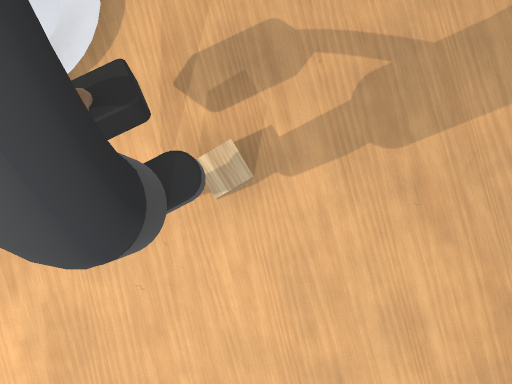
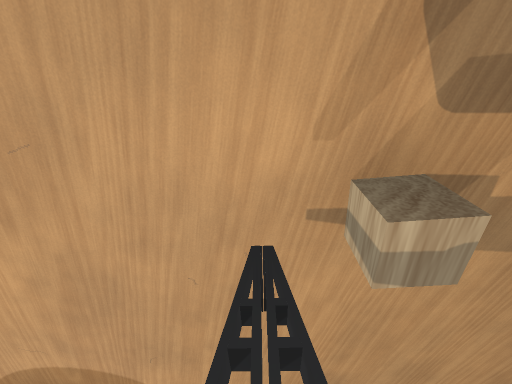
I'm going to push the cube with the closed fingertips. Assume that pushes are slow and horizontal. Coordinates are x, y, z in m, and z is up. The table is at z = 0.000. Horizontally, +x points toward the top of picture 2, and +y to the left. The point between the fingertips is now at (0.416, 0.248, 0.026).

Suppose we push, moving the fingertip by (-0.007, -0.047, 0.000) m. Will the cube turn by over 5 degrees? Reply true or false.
true
